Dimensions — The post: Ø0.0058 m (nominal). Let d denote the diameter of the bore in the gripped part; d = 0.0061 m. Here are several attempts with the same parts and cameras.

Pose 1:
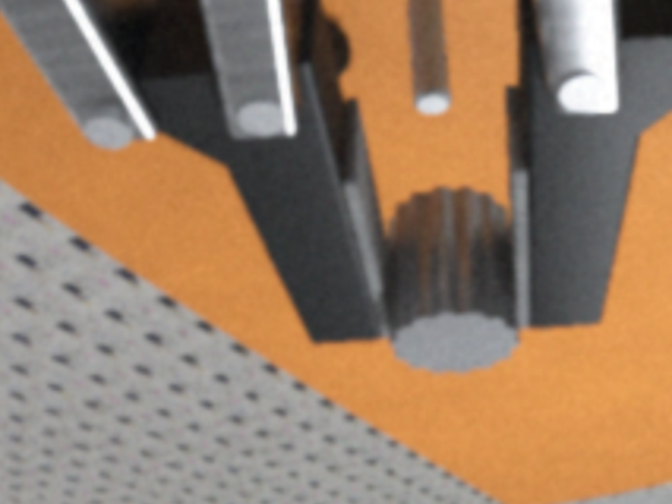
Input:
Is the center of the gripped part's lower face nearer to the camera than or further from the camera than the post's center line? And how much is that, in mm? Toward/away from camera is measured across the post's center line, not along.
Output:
Nearer, 2.5 mm
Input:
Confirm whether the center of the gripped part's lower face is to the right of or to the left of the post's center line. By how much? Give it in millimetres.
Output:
Right, 1.0 mm
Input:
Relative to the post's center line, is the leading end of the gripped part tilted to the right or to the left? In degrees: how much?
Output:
Right, 2°

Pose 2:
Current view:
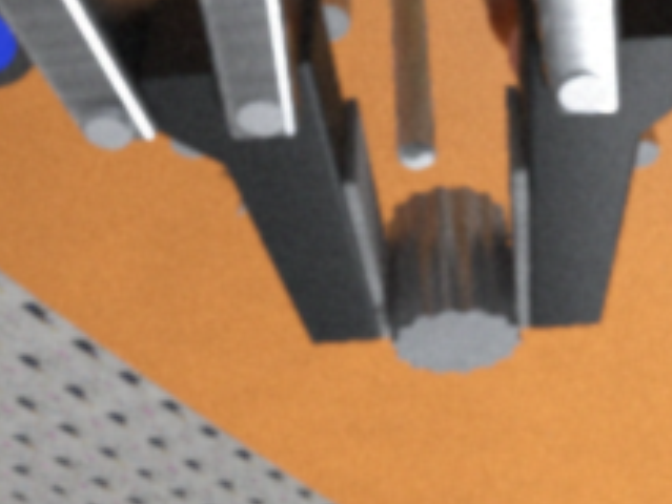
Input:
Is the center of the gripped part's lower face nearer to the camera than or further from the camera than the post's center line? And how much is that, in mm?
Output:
Further, 0.8 mm
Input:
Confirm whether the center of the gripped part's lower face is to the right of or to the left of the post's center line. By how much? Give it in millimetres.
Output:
Right, 3.5 mm
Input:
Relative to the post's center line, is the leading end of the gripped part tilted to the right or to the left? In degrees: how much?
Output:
0°

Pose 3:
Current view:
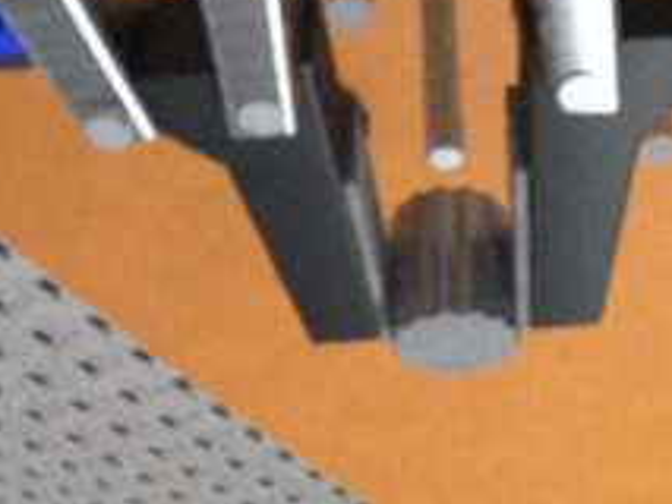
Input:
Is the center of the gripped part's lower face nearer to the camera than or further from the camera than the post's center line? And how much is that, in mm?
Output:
0.0 mm
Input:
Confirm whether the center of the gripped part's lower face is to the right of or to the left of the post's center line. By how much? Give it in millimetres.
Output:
0.0 mm
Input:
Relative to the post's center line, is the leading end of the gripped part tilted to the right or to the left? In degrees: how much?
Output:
0°

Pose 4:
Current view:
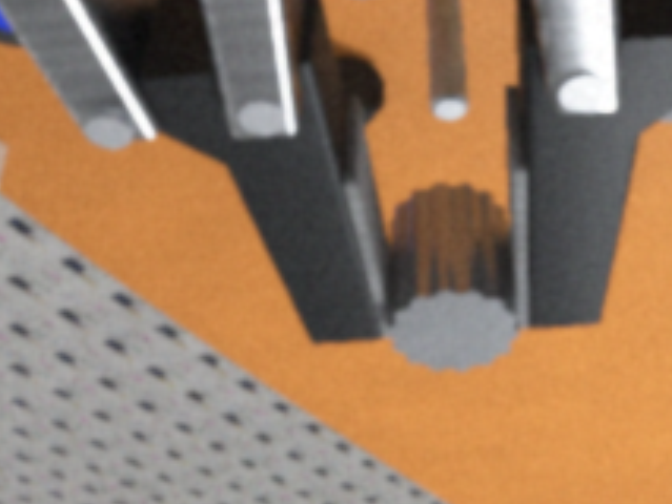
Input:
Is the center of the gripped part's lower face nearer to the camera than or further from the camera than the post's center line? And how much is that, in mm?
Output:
Further, 1.8 mm
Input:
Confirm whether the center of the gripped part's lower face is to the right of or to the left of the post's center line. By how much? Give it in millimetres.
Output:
Left, 1.0 mm
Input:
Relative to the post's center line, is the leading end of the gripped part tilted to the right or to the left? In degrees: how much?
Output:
0°

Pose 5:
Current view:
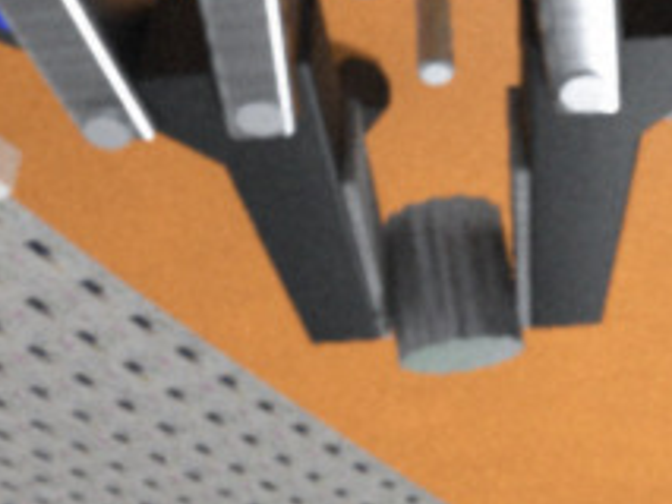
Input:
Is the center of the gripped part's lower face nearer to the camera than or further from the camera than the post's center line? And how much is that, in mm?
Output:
Nearer, 2.5 mm
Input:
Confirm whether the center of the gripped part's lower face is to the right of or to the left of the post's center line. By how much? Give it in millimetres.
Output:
Left, 0.2 mm
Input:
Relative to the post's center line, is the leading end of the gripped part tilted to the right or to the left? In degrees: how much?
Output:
Left, 6°

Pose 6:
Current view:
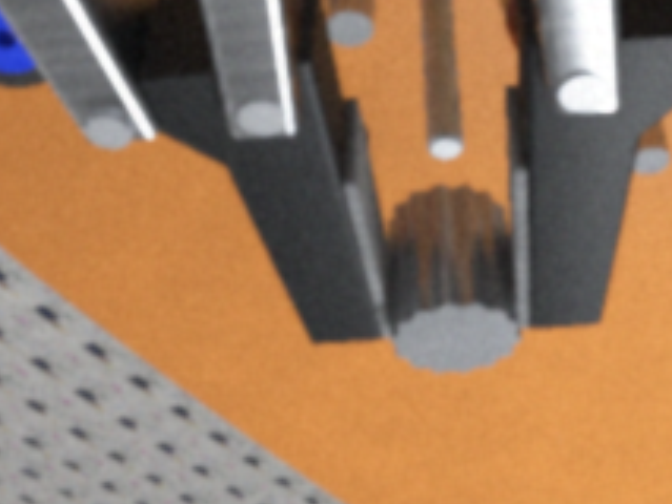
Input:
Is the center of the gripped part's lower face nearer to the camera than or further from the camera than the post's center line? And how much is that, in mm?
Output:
Nearer, 6.9 mm
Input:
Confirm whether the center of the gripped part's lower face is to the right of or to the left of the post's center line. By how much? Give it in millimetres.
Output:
Left, 0.4 mm
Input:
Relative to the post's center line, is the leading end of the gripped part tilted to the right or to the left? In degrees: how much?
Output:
Left, 1°

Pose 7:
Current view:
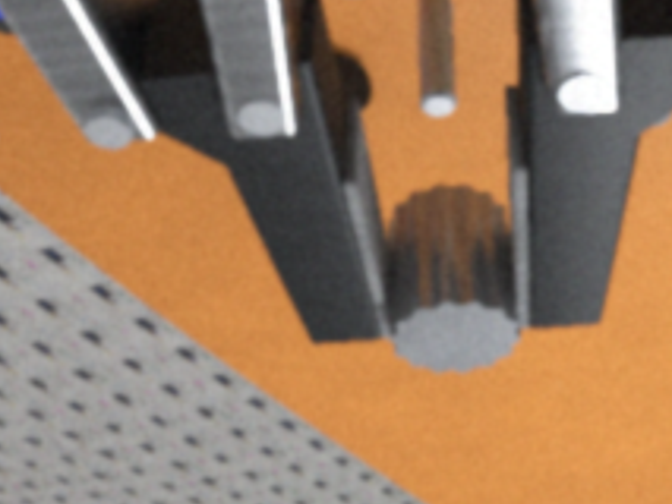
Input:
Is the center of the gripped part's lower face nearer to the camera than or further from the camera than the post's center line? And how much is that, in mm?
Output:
Nearer, 3.6 mm
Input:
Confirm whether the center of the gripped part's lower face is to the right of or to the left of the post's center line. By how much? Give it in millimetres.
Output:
Right, 0.7 mm
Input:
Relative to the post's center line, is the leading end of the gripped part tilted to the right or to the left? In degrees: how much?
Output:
Left, 1°

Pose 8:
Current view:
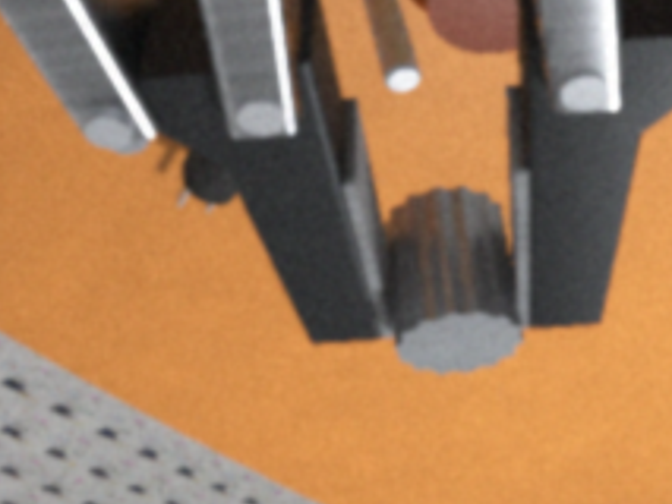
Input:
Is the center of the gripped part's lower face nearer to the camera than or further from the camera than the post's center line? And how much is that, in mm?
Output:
0.0 mm
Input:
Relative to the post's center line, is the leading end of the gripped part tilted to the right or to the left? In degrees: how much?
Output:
Right, 7°
